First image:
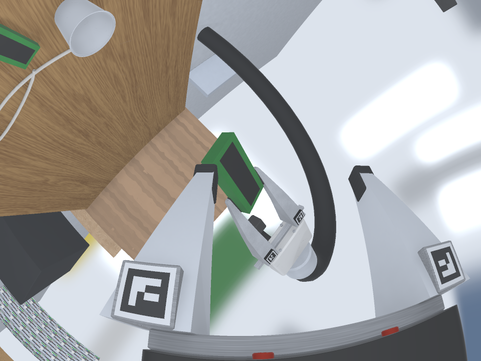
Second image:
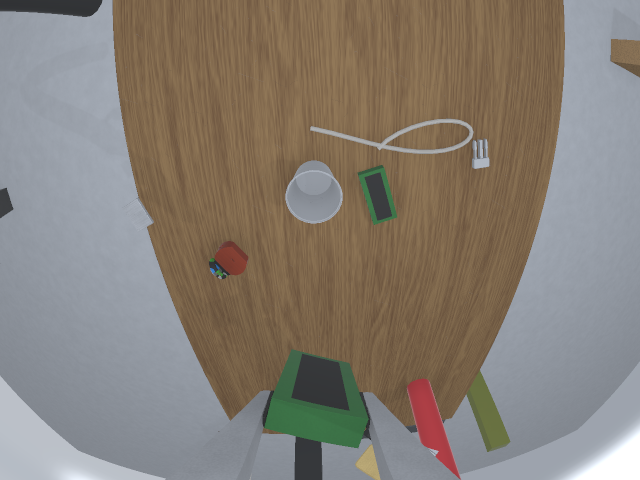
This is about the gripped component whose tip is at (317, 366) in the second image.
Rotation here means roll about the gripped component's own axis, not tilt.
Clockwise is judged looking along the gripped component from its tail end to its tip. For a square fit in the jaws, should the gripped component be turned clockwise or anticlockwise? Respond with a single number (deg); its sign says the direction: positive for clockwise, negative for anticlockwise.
-13

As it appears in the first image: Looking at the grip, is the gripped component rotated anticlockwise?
yes

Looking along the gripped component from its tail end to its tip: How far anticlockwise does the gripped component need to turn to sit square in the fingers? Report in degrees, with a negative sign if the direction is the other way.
13
